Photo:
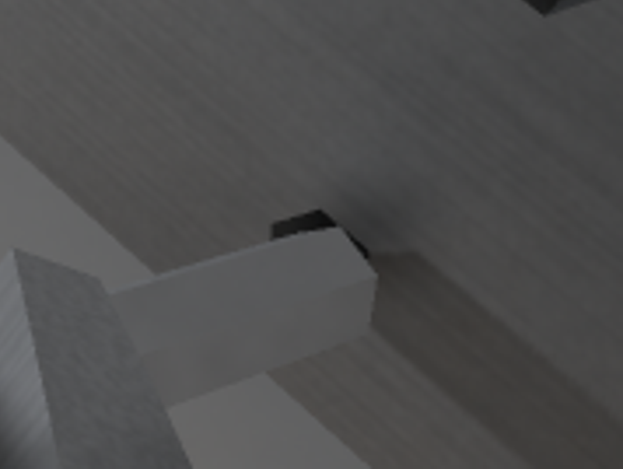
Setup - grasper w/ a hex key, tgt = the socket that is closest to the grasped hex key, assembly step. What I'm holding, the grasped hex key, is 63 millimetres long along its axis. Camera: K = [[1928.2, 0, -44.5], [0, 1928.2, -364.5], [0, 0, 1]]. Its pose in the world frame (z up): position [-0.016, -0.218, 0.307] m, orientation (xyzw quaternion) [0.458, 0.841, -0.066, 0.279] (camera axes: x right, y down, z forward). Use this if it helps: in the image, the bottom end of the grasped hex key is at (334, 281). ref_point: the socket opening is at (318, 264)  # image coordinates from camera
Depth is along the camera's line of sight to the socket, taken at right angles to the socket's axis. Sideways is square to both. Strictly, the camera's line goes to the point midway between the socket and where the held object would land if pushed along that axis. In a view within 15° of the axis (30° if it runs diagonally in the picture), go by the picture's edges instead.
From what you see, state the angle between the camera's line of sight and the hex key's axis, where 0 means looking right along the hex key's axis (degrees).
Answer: 39
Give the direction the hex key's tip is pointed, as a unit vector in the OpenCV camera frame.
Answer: [0.73, 0.03, 0.68]
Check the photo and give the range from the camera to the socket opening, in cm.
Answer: 14.8 cm
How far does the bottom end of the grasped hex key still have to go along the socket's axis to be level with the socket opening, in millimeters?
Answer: 4 mm
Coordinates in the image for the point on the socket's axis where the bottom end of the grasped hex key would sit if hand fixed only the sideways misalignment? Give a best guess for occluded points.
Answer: (297, 287)
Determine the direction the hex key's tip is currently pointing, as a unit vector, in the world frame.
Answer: [-0.01, 0.31, -0.95]
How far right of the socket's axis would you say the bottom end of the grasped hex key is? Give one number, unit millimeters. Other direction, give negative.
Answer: 2
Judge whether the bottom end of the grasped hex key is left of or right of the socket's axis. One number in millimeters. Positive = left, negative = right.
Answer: -2
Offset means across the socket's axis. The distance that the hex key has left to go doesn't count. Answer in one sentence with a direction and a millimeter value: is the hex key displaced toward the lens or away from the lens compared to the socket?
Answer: It is displaced 2 mm toward the lens.
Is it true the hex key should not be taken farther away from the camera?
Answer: No
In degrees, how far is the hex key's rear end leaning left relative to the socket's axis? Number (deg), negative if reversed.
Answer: 18
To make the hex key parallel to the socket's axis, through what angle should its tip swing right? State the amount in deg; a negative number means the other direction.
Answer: -18
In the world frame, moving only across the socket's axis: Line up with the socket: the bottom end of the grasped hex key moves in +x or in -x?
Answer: +x
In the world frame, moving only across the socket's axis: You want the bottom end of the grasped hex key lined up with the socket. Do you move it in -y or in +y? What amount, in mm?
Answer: 2 mm -y
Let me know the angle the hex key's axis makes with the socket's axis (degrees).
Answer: 18
